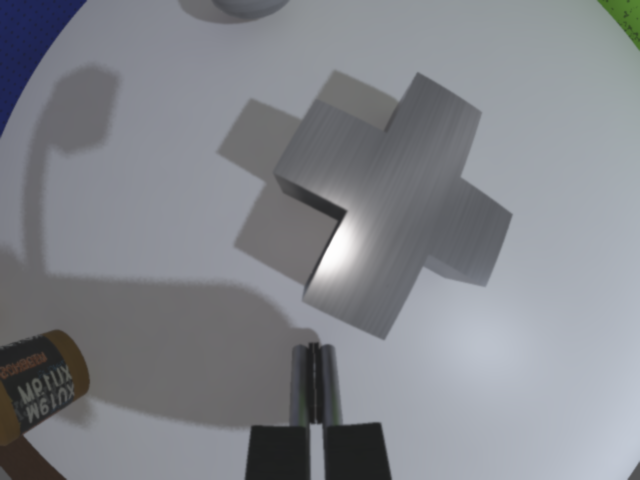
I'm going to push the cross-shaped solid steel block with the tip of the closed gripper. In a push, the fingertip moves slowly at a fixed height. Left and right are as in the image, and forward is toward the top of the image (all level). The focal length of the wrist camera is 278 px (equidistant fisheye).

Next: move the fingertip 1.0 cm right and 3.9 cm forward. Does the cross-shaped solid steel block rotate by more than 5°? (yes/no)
yes

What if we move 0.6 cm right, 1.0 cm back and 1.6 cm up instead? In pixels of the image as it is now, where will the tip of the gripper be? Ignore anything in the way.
(331, 393)
